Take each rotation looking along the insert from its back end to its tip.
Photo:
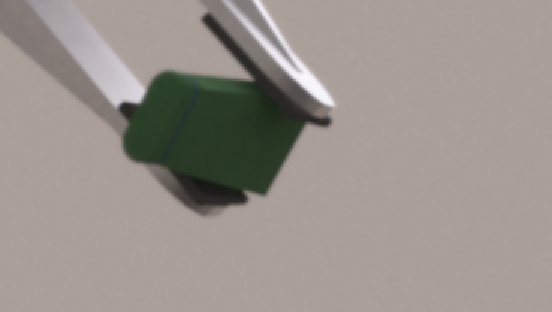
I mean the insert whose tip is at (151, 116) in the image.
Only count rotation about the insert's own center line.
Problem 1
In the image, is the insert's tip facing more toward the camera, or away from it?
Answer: Toward

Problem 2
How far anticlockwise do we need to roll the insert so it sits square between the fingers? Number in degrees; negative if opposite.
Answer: 18
